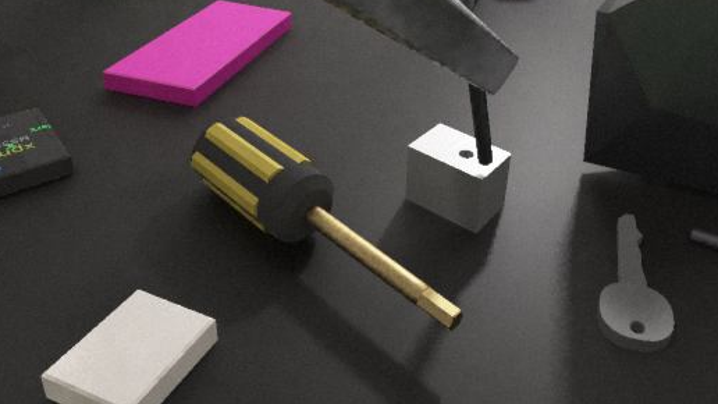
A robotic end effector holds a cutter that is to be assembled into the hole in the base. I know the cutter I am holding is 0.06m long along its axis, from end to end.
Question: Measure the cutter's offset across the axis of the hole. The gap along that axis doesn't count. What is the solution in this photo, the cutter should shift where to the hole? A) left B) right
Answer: A

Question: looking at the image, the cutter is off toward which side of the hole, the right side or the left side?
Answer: the right side

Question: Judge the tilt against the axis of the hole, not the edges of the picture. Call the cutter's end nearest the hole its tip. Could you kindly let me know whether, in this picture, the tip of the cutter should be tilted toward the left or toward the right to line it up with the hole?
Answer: The tip should be tilted toward the left.

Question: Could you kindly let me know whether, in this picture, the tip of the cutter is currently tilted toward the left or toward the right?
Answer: The tip is tilted toward the right.

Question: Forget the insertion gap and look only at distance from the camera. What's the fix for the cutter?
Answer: Move it away from the camera.

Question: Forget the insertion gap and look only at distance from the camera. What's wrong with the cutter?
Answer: Too close to the camera.

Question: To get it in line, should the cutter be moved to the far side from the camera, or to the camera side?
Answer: To the far side from the camera, 6.9 mm.

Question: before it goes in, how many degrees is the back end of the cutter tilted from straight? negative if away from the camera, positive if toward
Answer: +2°

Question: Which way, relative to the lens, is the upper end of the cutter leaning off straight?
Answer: Toward the lens

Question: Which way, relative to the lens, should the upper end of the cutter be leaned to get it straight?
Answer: Away from the lens
